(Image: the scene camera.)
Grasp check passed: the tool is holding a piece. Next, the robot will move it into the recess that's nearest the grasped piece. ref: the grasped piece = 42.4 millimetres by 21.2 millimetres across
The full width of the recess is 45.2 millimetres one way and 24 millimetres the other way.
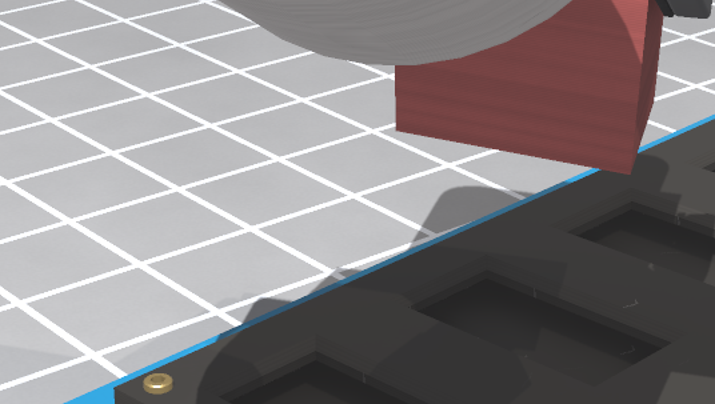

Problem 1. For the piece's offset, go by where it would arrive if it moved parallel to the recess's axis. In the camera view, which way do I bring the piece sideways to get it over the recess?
To the right
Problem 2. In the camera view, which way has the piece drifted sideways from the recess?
To the left
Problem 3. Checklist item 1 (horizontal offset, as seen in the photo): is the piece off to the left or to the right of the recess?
Left
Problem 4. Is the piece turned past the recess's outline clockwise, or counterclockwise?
counterclockwise
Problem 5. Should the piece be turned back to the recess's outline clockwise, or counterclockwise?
clockwise
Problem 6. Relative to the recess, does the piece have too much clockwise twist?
No.
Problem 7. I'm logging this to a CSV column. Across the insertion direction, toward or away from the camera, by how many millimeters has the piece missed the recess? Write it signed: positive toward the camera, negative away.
-2.3
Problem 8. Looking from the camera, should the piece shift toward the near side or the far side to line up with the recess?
Near side
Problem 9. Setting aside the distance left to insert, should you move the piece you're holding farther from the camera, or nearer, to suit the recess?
Nearer
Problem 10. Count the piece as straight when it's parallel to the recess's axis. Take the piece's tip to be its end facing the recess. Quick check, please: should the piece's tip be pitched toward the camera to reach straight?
Yes
